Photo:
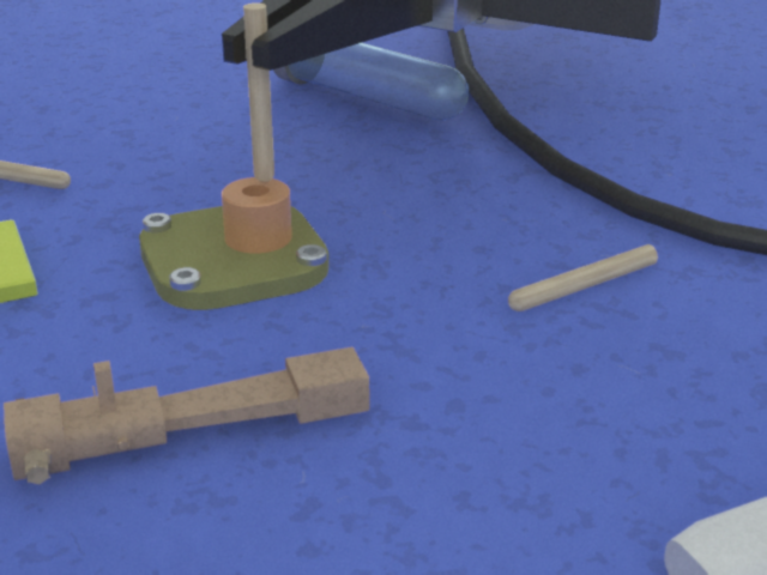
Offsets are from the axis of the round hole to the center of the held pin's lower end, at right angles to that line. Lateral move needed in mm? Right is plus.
-2 mm
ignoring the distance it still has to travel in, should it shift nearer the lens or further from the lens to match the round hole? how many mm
nearer the lens, 3 mm
